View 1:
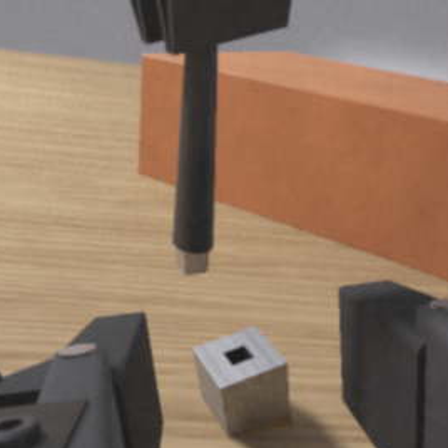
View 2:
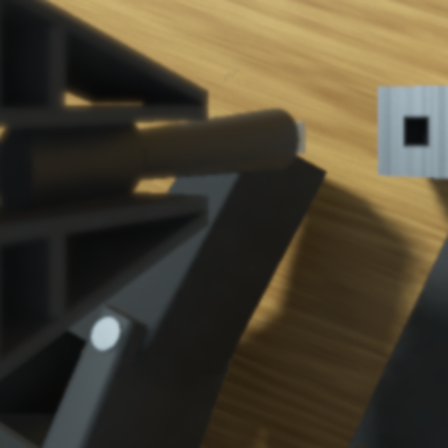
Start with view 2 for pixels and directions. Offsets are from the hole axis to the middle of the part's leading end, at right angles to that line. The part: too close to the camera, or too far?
Too far
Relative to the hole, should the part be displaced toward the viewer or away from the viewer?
Toward the viewer
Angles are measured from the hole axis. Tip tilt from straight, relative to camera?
11.9° away from the camera.
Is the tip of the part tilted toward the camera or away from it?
away
